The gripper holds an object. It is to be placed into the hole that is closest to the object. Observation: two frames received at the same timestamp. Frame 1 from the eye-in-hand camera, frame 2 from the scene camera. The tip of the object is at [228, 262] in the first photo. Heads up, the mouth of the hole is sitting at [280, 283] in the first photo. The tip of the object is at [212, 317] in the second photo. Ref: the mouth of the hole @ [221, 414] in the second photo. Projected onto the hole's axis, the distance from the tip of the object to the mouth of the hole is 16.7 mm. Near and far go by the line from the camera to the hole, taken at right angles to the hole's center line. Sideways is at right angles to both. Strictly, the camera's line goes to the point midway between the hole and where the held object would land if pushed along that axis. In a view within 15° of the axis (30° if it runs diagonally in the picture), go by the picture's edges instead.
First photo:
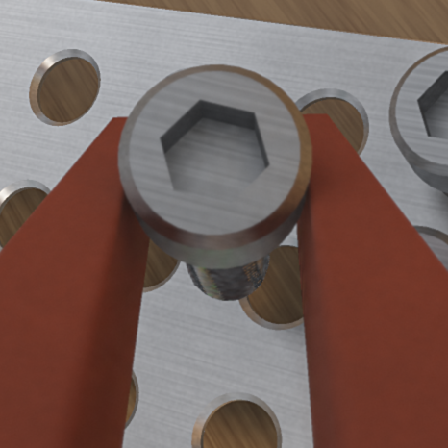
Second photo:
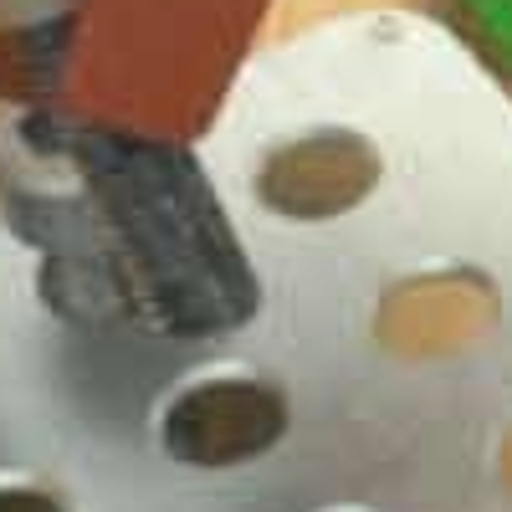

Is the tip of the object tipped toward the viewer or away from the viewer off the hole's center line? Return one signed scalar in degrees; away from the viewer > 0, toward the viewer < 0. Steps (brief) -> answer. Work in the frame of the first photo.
Tip at [228, 262]
50 mm back along its center line: [215, 158]
If it were straight, that would be at [47, 157]
The difference has a component of 128.3 px toward the viewer
At about 8.62 px/mm, that's 128.3 / 8.62 = 14.9 mm
Its back end leans asin(14.9 / 50) = 17° that way, so its tip points away from the viewer
Final answer: 17
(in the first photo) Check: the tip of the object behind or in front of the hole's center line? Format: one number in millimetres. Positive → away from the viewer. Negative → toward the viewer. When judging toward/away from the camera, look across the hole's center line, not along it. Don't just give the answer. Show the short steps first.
The first photo: tip at [228, 262], hole at [280, 283]
The second photo: tip at [212, 317], hole at [221, 414]
Let g be the gap along the axis, d the offset away from the first photo's camera, and s the offset downward in the first photo
s ≈ 1.4 mm
In the first photo it looks 8.1 mm out along the axis: 0.37 g + 0.93 d - 0.01 s = 8.1
In the second photo it looks 10.0 mm out along the axis: 0.68 g - 0.73 d + 0.04 s = 10.0
Solving: g = 16.8 mm, d = 2.0 mm
Final answer: 2.0
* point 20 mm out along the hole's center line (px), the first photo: [236, 255]
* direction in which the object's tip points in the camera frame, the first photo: [0.03, 0.23, 0.97]
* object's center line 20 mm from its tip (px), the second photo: [135, 159]
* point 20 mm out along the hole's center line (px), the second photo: [189, 285]
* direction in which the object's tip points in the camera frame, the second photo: [0.25, 0.78, 0.58]
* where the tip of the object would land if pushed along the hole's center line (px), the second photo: [238, 424]
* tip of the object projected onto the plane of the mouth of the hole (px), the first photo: [266, 284]
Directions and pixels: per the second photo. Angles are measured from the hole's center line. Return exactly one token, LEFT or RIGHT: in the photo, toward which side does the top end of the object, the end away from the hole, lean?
LEFT
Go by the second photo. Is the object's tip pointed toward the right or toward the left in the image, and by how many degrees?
Toward the right, 10°
